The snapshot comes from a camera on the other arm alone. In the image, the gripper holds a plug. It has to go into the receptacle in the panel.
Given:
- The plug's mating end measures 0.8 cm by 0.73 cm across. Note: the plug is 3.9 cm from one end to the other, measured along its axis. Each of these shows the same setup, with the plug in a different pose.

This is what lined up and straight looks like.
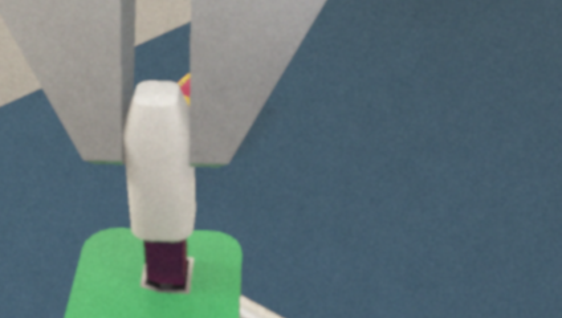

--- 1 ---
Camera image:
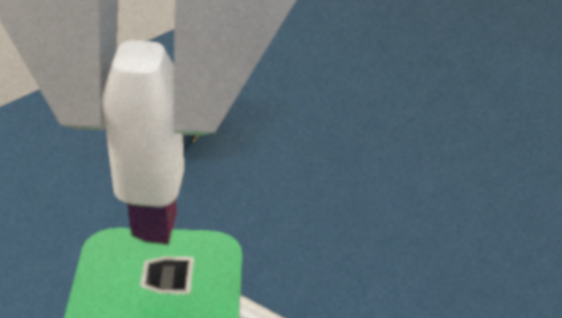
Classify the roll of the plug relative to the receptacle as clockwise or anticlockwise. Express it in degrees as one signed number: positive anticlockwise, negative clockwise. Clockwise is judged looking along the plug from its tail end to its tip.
-5.5

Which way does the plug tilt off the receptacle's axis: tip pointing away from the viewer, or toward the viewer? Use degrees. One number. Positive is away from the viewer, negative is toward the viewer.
8.6
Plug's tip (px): [153, 227]
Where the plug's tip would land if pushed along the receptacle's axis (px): [156, 271]
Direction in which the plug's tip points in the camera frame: [0.01, 0.65, 0.76]

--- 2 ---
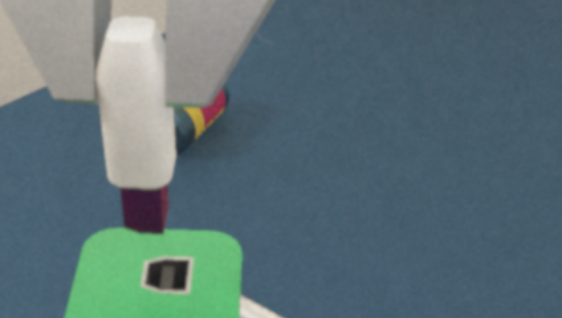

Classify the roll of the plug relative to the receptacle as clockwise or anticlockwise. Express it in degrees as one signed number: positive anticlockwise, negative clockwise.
-1.4

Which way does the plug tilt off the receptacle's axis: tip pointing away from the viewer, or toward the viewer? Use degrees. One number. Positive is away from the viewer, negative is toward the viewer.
2.2
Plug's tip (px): [146, 219]
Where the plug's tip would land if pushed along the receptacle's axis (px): [150, 271]
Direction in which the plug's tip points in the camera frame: [0.01, 0.73, 0.68]

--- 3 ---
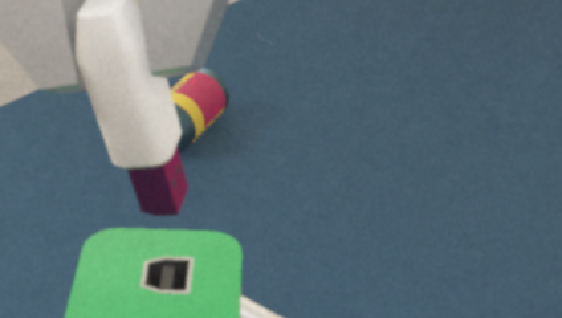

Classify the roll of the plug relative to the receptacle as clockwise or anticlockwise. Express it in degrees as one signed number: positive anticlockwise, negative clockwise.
-8.8

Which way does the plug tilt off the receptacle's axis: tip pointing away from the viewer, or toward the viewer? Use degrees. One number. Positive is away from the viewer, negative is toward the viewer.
-1.7
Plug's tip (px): [164, 202]
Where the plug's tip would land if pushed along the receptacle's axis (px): [168, 269]
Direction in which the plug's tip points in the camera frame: [0.21, 0.75, 0.63]

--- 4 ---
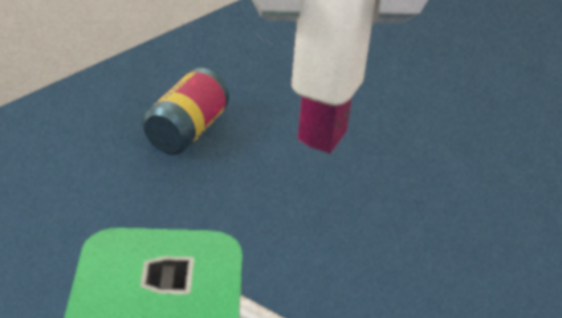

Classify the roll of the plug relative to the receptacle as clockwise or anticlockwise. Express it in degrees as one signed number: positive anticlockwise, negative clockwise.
-25.4

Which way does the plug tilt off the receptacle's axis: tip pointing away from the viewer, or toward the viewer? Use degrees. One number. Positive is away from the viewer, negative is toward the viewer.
2.7
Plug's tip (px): [320, 137]
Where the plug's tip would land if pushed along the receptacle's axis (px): [313, 217]
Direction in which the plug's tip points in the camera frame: [-0.01, 0.72, 0.69]

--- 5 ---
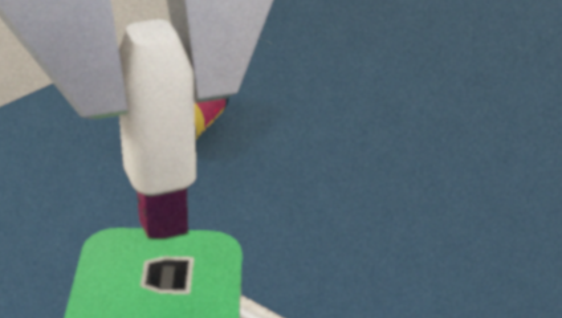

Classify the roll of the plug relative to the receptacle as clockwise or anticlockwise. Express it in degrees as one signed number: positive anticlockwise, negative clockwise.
22.9

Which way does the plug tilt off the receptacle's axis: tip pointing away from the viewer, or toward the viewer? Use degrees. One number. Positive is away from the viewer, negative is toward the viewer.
0.0
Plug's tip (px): [162, 226]
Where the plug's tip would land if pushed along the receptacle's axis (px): [165, 274]
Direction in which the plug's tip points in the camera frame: [0.01, 0.76, 0.66]

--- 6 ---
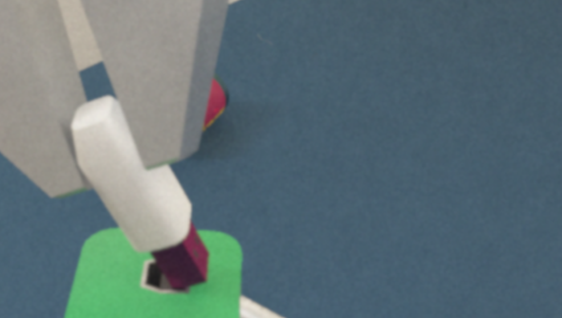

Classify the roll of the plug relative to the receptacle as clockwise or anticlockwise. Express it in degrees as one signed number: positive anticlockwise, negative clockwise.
0.0
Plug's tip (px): [191, 272]
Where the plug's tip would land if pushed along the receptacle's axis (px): [191, 278]
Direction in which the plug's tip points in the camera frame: [0.40, 0.69, 0.60]

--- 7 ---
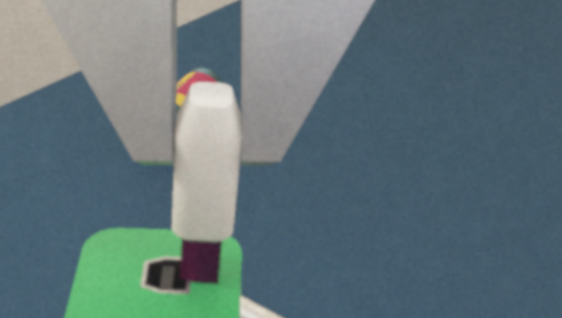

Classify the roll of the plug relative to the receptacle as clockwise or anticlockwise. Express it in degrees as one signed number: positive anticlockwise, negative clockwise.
2.4

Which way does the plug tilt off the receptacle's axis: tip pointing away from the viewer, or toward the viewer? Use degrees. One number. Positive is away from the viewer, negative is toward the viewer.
0.2
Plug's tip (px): [199, 269]
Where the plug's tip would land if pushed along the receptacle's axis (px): [199, 270]
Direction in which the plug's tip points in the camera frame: [-0.05, 0.75, 0.65]
